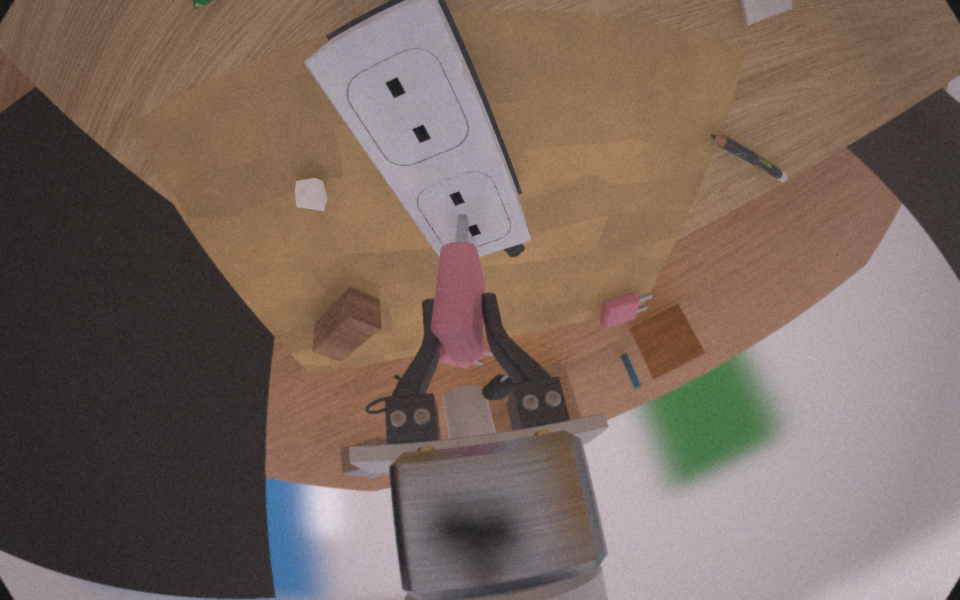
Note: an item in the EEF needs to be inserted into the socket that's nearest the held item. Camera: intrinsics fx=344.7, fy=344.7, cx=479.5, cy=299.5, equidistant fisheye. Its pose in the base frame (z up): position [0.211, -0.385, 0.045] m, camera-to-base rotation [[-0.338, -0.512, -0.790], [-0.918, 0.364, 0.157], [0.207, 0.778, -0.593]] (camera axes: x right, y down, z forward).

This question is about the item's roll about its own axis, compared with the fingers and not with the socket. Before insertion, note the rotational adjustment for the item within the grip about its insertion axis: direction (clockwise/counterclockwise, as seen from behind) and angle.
Clockwise, 11°
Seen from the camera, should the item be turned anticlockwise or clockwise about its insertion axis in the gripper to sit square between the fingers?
Clockwise
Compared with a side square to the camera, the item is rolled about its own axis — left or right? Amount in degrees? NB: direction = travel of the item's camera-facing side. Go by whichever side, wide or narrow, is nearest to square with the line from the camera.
left, 12 degrees
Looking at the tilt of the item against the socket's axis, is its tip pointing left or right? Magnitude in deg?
right, 9 degrees
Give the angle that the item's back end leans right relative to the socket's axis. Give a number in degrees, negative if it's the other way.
-9
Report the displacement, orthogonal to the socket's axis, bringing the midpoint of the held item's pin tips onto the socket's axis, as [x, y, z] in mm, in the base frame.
[8.8, -2.9, 0.3]
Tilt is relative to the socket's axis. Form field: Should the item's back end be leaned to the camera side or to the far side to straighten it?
The back end should be leaned 7° to the camera side.
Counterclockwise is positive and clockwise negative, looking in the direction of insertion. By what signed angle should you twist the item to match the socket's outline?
+12°
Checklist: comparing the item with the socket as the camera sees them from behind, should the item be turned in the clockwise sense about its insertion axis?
No
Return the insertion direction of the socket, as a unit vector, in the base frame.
[0.00, -0.11, -0.99]
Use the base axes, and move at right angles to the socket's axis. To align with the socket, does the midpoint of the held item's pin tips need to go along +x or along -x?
+x
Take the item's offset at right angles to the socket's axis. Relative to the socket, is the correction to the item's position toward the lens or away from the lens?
Toward the lens
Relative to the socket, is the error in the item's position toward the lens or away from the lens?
Away from the lens
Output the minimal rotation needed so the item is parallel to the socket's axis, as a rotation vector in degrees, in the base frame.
[10, 4, 0]
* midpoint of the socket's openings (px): (466, 215)
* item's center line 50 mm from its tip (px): (459, 328)
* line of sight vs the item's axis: 51 degrees
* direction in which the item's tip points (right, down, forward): [0.04, -0.88, 0.47]
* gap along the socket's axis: 3 mm
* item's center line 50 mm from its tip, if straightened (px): (477, 321)
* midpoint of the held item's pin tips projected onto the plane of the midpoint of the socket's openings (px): (467, 229)
